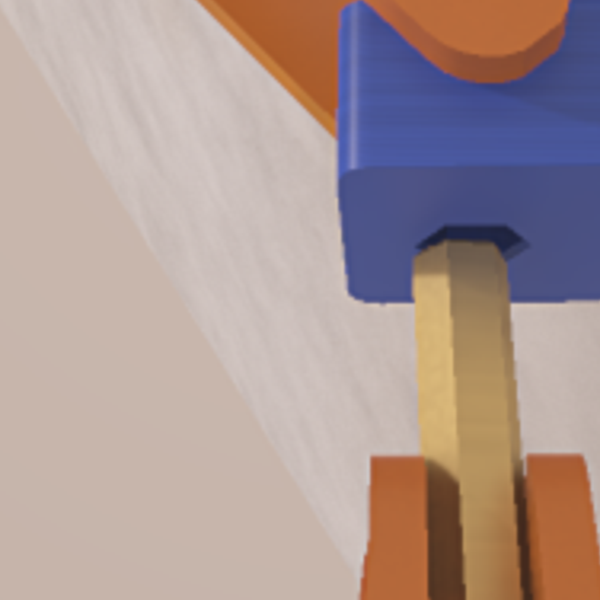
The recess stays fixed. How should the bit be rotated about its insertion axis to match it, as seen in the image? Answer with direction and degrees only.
counterclockwise 13 degrees

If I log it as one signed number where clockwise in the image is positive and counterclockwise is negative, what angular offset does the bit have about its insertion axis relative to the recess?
13°

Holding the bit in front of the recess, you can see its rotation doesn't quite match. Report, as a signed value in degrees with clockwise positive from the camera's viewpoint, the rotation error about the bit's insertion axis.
+13 degrees

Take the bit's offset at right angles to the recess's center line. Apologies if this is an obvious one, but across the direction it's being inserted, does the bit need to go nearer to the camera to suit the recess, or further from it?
nearer

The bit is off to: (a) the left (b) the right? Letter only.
a

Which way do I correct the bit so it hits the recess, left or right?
right

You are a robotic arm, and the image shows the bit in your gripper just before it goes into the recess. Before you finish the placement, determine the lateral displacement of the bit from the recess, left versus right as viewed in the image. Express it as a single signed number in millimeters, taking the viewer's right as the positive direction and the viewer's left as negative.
-1 mm
